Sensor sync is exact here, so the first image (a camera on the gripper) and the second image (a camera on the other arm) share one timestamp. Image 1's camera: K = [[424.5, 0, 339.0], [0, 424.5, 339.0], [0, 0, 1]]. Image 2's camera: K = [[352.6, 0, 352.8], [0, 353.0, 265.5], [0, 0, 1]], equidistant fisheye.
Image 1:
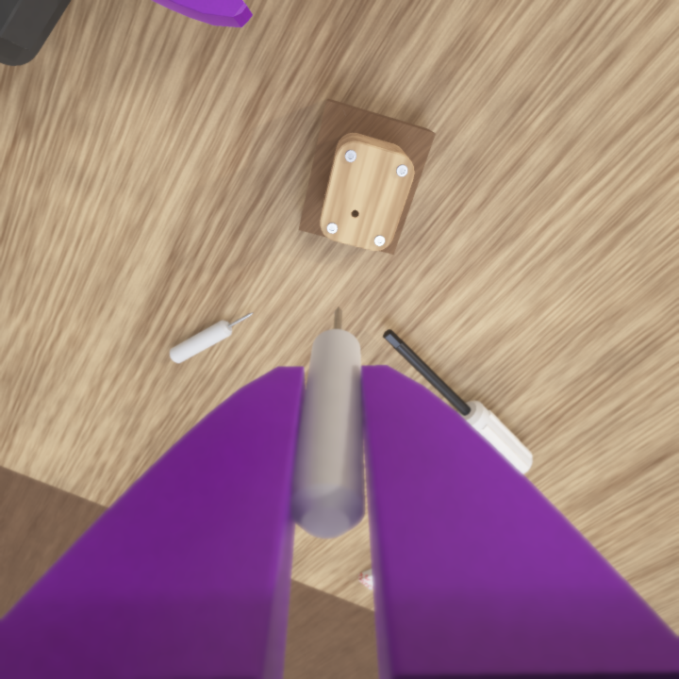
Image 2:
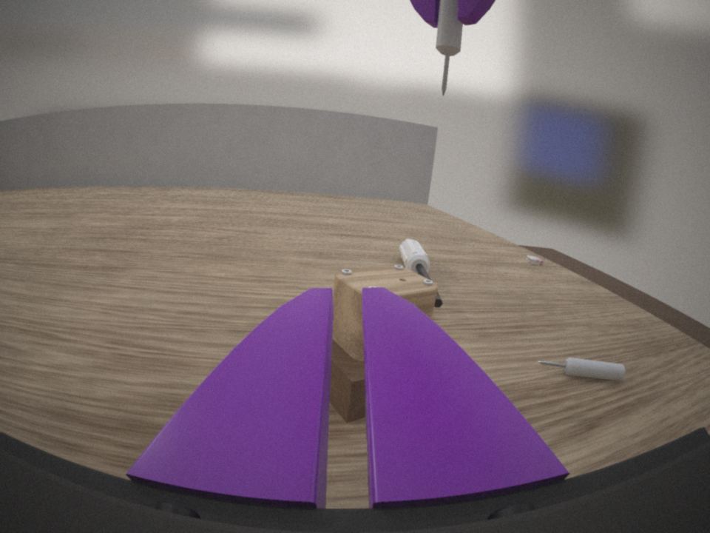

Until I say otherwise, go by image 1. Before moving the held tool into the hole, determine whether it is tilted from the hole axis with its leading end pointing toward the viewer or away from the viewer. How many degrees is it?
1° away
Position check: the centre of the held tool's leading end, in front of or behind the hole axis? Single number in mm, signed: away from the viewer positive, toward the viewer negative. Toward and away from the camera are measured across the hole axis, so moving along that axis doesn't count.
1.9
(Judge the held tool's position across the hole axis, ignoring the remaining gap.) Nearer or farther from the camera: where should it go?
nearer
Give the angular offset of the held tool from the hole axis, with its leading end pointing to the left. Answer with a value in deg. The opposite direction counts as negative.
-1
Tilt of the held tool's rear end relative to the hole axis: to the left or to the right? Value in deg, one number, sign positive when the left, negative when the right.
1
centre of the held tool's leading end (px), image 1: (338, 306)
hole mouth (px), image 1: (354, 214)
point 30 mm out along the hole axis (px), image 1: (356, 237)
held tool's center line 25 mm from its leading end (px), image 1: (335, 362)
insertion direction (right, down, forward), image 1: [0.01, -0.52, 0.85]
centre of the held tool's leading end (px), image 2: (443, 96)
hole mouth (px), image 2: (402, 279)
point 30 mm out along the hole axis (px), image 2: (413, 210)
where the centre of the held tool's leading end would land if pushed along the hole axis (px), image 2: (416, 282)
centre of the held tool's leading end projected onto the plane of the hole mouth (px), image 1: (340, 219)
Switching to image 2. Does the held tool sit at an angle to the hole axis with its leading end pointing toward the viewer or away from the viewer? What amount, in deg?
1° away
